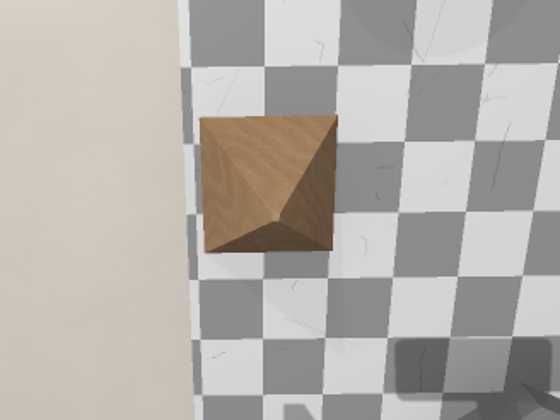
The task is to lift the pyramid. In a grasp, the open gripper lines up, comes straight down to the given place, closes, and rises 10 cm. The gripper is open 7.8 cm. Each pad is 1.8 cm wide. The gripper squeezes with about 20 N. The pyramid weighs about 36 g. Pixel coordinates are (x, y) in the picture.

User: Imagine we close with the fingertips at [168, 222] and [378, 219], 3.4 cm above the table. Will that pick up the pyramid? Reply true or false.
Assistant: true
